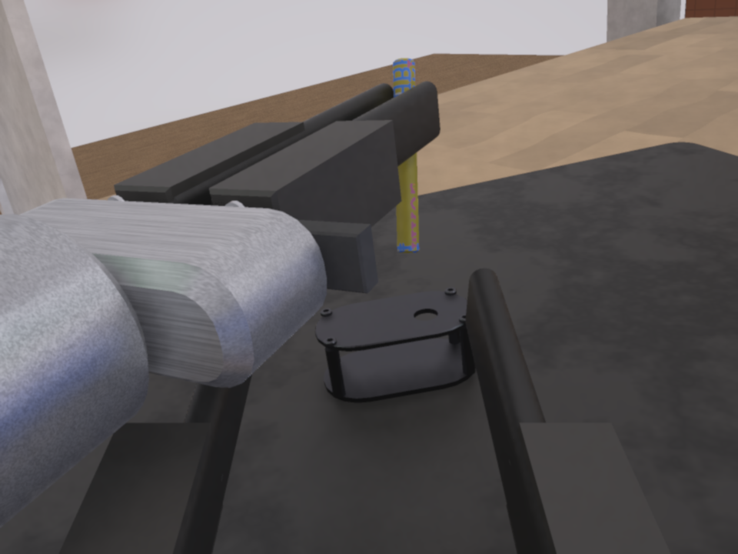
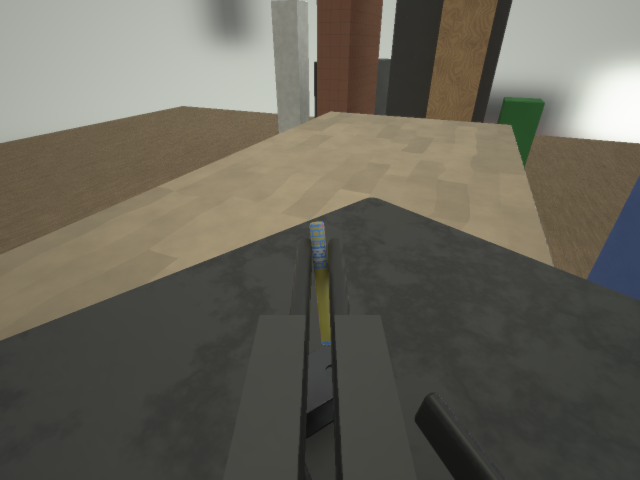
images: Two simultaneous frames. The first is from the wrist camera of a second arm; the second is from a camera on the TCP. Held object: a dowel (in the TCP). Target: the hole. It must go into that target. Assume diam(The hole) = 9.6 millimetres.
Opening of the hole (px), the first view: (425, 314)
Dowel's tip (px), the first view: (408, 252)
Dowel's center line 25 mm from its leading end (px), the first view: (406, 185)
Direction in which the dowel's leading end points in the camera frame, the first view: [0.03, 1.00, 0.03]
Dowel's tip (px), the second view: (328, 343)
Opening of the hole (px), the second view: (332, 370)
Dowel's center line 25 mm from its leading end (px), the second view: (324, 302)
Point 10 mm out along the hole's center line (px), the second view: (333, 359)
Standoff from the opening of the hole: 27 mm
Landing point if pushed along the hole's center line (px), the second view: (327, 374)
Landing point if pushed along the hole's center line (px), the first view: (415, 316)
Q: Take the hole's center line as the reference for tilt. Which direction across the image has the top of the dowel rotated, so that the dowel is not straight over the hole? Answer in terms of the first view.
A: Right
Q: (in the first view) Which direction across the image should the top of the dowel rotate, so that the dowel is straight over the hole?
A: Left
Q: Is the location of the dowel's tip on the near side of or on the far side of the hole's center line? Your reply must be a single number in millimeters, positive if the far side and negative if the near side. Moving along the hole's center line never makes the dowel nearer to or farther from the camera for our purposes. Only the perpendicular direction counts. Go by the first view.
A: -1
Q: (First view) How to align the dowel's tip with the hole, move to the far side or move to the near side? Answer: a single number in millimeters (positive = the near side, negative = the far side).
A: -1
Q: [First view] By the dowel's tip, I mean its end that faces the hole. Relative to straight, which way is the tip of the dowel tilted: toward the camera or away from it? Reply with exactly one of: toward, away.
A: toward
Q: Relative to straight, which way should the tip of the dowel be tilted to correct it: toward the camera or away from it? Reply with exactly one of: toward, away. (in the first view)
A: away
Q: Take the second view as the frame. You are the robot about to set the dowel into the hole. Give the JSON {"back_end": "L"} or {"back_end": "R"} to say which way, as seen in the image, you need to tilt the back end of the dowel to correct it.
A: {"back_end": "R"}
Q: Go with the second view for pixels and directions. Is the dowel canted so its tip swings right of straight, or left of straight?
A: Right
